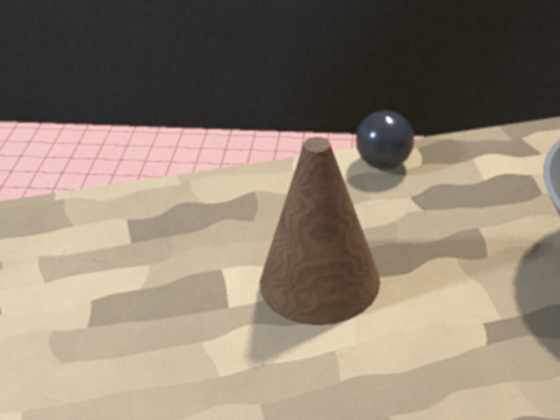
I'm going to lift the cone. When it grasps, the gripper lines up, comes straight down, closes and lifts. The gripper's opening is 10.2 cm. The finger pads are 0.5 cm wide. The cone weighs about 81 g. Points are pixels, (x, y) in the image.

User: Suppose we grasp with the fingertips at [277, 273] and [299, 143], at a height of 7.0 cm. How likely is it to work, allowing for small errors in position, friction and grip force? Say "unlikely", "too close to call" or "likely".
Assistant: unlikely
